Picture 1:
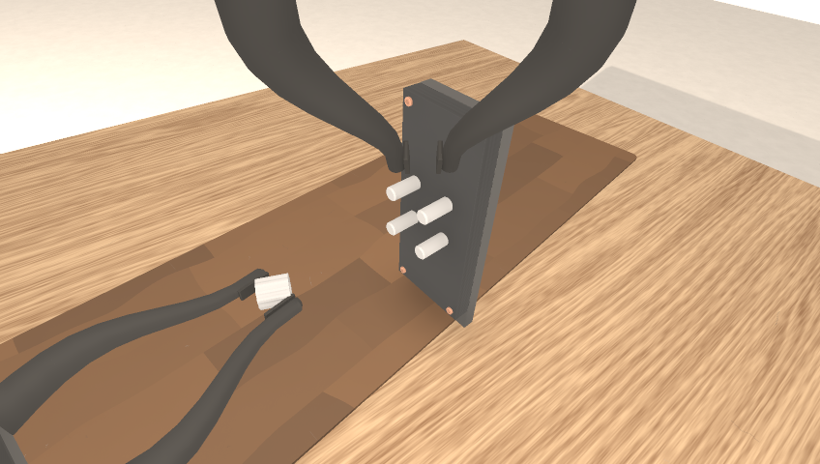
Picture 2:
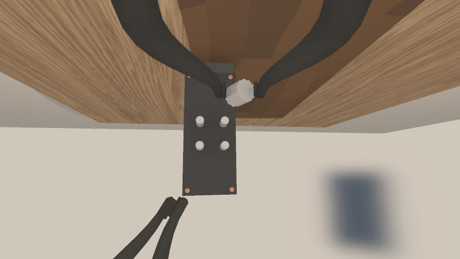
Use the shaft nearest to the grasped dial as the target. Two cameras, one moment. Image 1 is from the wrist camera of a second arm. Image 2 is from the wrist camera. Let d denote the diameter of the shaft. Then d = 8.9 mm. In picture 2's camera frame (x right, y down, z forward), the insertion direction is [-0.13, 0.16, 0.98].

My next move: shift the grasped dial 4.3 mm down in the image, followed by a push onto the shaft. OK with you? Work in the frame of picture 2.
Not yet. Tilt the grasped dial's rear end 25° left, pivoting on its leading end. Then make that move, and slide it straight on.
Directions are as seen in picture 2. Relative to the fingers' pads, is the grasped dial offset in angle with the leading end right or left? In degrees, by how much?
left, 34°
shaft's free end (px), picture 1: (389, 229)
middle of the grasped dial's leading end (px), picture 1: (290, 288)
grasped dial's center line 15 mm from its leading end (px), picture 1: (261, 293)
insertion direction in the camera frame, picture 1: [0.76, -0.42, 0.50]
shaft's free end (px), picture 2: (225, 120)
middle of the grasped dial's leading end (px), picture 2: (233, 96)
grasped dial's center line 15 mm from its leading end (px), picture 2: (244, 90)
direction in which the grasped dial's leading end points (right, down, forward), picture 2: [-0.54, 0.16, 0.83]
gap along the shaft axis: 69.5 mm
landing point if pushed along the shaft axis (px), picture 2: (225, 116)
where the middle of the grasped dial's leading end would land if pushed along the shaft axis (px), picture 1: (389, 234)
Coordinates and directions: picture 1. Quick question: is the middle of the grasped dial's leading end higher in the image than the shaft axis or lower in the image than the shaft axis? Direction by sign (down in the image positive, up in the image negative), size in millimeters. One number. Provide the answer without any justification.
2.7
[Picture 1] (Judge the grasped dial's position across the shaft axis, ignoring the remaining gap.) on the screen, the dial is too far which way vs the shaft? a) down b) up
a
